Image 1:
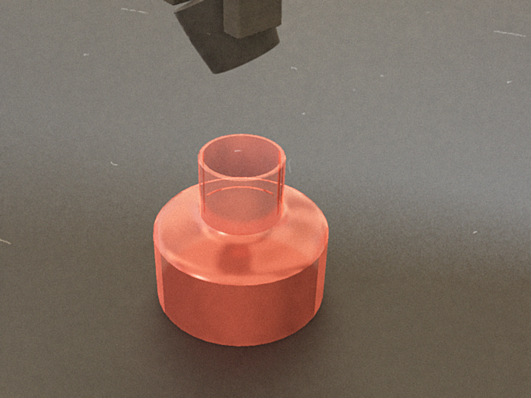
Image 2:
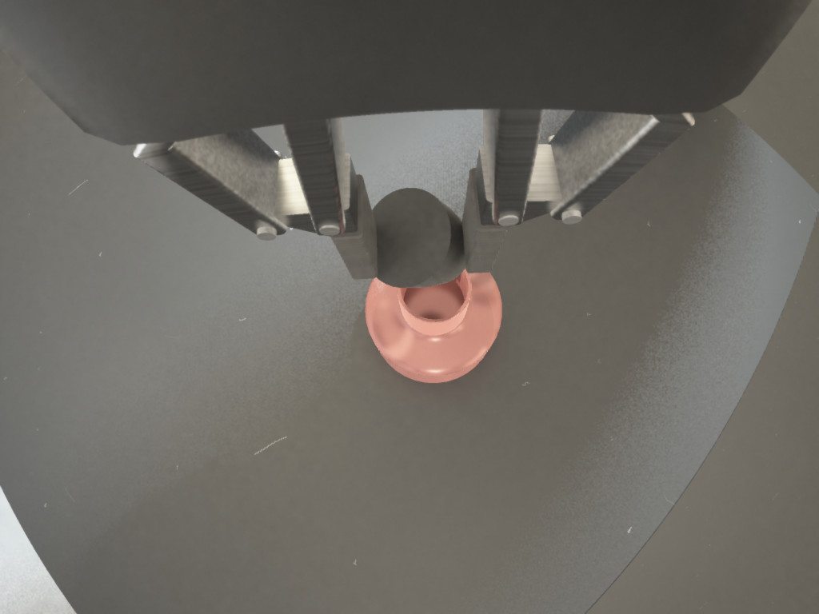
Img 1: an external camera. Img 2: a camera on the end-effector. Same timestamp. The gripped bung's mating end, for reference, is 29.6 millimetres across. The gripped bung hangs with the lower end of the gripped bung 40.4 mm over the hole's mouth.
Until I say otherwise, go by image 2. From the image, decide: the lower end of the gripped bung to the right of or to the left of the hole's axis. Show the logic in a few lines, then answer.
Bottom at (438, 248), hole at (434, 286)
Gap along the axis ≈ 40.4 mm
Pushed straight in, it lands at (436, 284)
Its miss has a component of 2.4 px right
Scale that way ≈ 2.29 px/mm
Offset = 2.4 / 2.29 = 1.0 mm
=> right

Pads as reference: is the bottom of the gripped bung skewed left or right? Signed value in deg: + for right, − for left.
27

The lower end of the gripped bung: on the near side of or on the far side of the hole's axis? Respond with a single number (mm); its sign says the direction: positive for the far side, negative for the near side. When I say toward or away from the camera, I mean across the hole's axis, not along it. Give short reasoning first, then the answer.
Image 2: bottom at (438, 248), hole at (434, 286)
Image 1: bottom at (246, 56), hole at (241, 155)
Let g be the gap along the axis, d the offset away from image 2's camera, and s the offset to the right in image 2
s ≈ 1.0 mm
In image 2 it looks 13.4 mm out along the axis: 0.32 g + 0.95 d - 0.01 s = 13.4
In image 1 it looks 34.0 mm out along the axis: 0.85 g + 0.29 d - 0.44 s = 34.0
Solving: g = 40.3 mm, d = 0.5 mm
=> 0.5

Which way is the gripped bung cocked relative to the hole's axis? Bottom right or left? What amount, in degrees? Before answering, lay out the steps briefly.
Bottom at (438, 248)
20 mm back along its center line: (410, 239)
If it were straight, that would be at (439, 222)
The difference has a component of 28.2 px left
At about 3.2 px/mm, that's 28.2 / 3.2 = 8.8 mm
Its top leans asin(8.8 / 20) = 26° that way, so its bottom points right
=> right, 26°

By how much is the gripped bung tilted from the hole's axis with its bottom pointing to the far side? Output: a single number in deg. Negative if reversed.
15
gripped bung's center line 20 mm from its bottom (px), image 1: (220, 2)
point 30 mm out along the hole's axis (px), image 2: (434, 260)
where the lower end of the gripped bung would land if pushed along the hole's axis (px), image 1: (244, 156)

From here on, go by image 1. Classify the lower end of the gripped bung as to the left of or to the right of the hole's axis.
right

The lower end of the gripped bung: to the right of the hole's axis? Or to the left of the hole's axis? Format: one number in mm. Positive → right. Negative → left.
1.1

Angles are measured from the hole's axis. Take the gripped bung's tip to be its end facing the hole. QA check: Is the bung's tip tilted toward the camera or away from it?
The tip is tilted 15° toward the camera.
